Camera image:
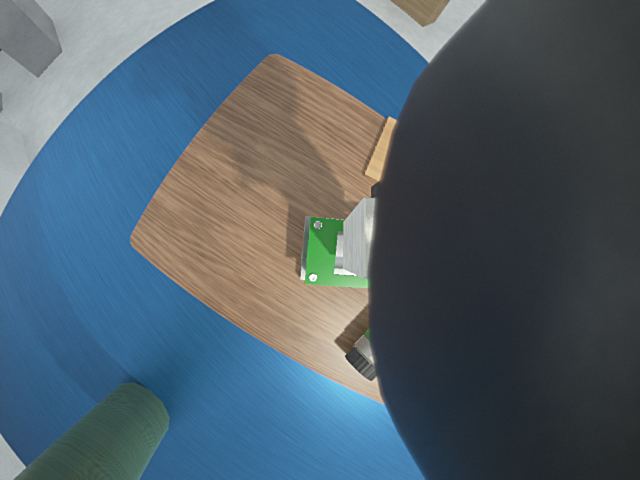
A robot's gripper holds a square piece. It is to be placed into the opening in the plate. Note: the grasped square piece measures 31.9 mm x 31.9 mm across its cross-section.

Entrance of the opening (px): (357, 254)
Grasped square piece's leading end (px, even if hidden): (366, 245)
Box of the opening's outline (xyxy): [333, 231, 379, 277]
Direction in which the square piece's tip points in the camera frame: [-0.02, 0.06, 1.00]
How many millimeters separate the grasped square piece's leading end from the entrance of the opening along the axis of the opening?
Unclear at this size: roughly 14 to 35 mm. A closer look would help.
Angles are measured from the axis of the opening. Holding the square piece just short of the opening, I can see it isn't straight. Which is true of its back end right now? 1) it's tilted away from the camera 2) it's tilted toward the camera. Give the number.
2
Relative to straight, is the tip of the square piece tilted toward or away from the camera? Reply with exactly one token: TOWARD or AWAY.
AWAY
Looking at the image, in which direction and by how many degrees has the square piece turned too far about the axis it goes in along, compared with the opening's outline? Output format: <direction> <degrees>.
counterclockwise 4
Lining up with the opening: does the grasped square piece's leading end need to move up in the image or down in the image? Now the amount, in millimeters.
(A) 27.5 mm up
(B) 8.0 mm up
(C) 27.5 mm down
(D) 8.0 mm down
D
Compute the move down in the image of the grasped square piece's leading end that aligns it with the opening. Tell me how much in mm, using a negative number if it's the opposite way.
+8.0
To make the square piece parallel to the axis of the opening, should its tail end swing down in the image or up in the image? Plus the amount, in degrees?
4 deg down
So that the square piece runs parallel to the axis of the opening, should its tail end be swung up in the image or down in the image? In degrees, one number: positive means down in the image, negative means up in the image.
+4
